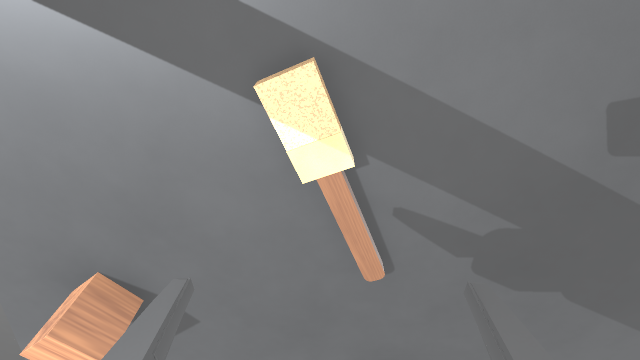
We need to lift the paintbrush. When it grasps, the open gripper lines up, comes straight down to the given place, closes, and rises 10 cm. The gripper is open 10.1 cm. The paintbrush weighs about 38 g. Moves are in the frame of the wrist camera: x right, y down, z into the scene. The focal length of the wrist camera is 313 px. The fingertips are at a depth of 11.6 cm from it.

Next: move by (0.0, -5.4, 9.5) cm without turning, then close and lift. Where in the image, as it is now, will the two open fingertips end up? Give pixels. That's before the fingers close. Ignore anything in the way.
(249, 157) and (399, 158)

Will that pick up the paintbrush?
Yes

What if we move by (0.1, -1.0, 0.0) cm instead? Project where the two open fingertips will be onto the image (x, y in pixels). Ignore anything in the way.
(194, 256) and (466, 259)

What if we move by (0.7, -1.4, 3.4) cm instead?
(236, 230) and (447, 232)

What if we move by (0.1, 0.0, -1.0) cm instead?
(182, 291) and (480, 296)

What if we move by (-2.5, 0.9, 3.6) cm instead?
(171, 277) and (379, 279)

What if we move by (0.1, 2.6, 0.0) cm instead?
(194, 352) and (467, 358)

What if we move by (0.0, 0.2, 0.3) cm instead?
(195, 287) and (462, 290)

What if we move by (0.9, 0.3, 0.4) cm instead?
(221, 287) and (484, 290)
